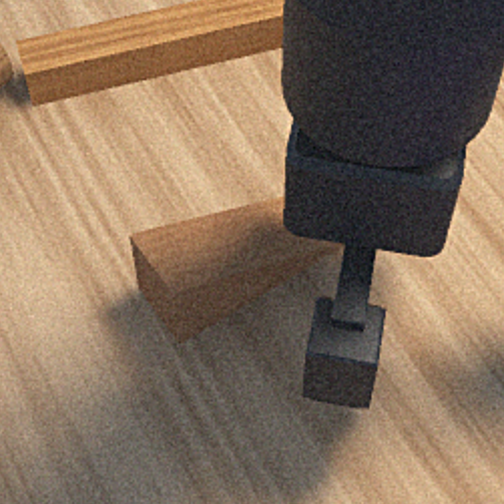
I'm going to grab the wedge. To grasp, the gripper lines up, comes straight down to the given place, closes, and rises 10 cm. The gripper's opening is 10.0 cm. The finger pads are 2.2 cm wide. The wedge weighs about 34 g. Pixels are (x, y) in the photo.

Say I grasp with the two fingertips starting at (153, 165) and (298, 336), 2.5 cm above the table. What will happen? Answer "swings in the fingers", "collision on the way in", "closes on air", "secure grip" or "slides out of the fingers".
secure grip
